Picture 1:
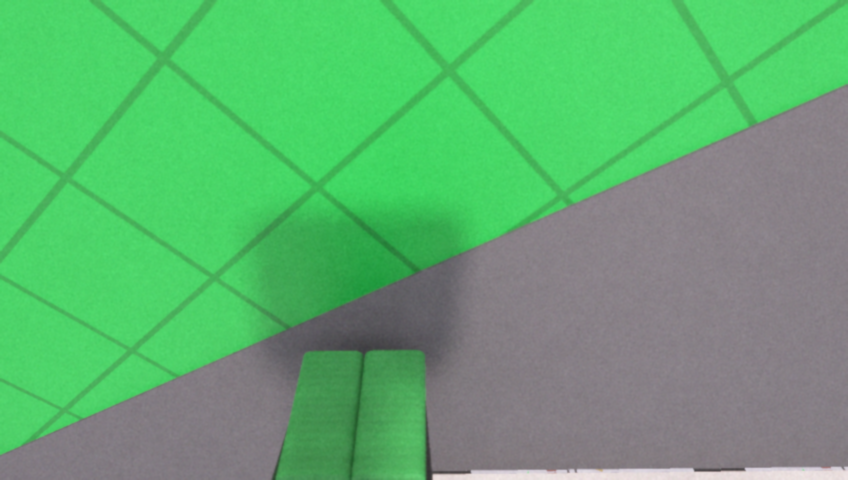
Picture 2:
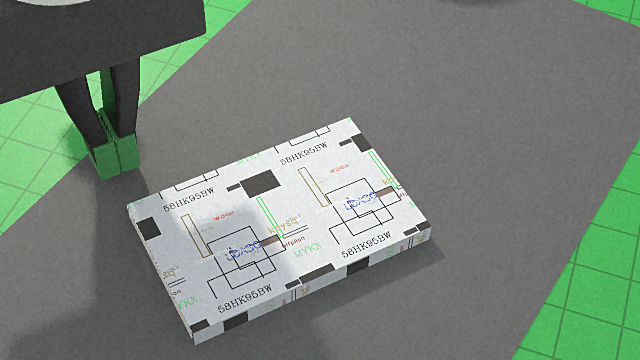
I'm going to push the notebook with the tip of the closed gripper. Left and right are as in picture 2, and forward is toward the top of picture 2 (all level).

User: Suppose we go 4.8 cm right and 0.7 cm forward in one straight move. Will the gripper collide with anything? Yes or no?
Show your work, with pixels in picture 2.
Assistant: Path of the gripper's tip: [113, 156] to [201, 148]
Height above the table: 0.7 cm to 0.7 cm
Nothing is in the way.
Answer: No
